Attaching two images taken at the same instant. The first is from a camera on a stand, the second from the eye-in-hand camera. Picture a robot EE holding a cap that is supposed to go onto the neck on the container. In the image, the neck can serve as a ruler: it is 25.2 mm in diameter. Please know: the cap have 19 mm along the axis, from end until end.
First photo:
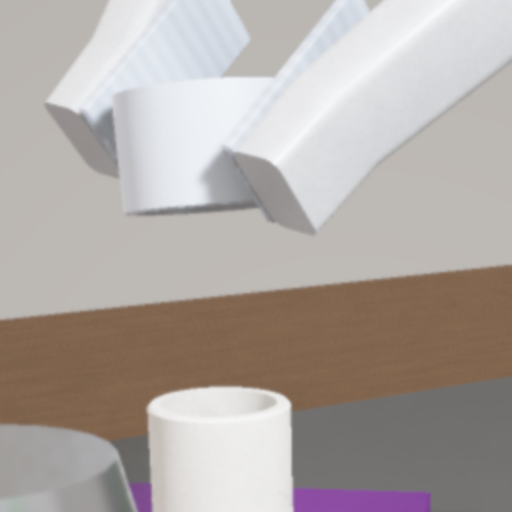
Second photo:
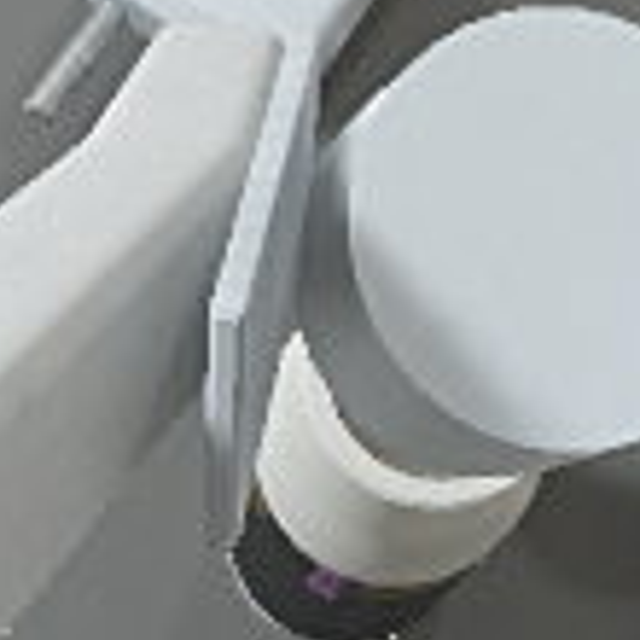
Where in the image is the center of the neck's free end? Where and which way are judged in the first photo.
(219, 402)

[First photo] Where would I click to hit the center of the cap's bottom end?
(215, 208)

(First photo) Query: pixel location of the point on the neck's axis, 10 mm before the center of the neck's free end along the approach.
(217, 346)

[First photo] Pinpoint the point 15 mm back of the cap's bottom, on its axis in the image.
(206, 117)

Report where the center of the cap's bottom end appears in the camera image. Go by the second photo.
(489, 269)

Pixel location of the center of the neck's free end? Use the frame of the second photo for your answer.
(444, 362)

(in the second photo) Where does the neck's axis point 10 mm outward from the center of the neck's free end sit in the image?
(458, 337)

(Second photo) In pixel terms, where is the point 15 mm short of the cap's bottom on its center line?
(549, 233)

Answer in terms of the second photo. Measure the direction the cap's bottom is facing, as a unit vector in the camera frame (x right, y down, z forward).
[-0.36, 0.33, 0.87]

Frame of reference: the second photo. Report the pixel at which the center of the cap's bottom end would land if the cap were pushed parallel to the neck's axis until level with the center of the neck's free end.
(436, 361)

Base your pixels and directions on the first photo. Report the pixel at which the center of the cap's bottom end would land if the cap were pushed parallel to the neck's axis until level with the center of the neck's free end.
(221, 403)

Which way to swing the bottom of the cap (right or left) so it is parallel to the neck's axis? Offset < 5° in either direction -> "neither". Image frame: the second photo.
right

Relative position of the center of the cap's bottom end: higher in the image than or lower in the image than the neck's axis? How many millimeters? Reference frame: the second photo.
higher, 0.1 mm

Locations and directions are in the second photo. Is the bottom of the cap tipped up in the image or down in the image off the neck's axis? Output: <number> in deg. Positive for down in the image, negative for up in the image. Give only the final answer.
-3.5

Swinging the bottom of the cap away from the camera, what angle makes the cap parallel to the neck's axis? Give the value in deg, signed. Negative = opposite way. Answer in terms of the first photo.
8.3

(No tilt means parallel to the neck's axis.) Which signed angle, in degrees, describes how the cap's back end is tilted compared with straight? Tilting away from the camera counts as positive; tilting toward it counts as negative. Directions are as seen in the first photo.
+8.3°

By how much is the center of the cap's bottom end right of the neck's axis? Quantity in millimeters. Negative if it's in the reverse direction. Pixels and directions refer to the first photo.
0.4
